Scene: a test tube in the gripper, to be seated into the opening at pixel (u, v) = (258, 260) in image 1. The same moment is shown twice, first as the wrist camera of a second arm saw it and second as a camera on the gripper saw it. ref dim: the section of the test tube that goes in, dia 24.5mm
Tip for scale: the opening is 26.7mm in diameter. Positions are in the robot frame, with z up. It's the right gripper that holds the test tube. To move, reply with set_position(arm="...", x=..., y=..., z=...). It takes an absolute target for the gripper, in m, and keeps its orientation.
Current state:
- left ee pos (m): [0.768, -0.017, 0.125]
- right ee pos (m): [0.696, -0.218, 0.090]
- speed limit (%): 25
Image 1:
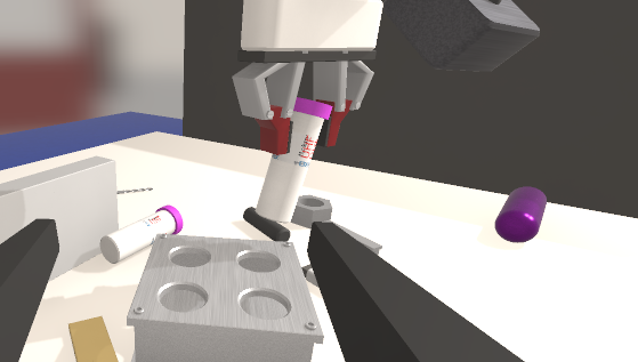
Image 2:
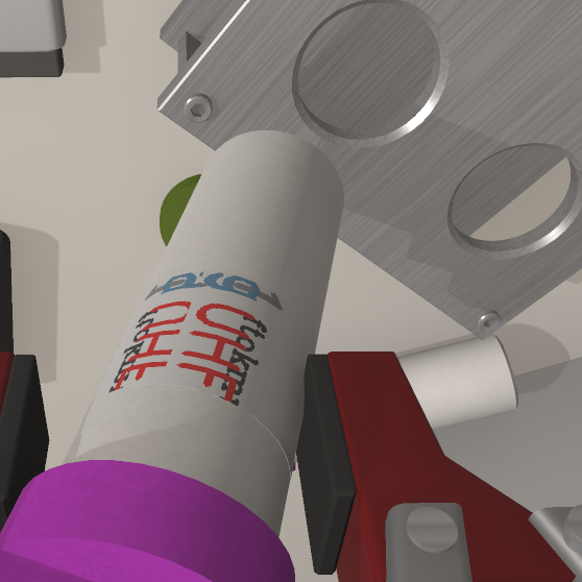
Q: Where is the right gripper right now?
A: [0.696, -0.218, 0.090]

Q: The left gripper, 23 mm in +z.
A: set_position(arm="left", x=0.768, y=-0.017, z=0.148)

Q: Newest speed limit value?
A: 25%
